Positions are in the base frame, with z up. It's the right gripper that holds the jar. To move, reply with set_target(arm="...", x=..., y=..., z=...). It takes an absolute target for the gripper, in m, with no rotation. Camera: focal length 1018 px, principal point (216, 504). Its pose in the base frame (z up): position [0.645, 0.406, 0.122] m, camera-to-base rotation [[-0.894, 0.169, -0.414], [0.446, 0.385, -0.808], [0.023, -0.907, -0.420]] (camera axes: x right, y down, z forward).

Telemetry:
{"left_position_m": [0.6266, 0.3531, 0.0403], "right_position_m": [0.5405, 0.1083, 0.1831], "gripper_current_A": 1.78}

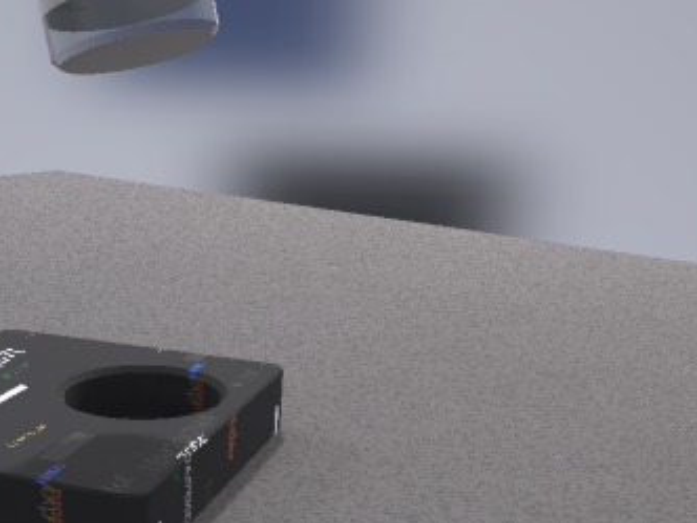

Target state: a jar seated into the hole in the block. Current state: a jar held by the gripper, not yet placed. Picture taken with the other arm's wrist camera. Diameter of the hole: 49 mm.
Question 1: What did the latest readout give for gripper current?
1.78 A
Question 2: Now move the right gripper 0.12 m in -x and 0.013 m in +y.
set_target(arm="right", x=0.4205, y=0.1213, z=0.1831)
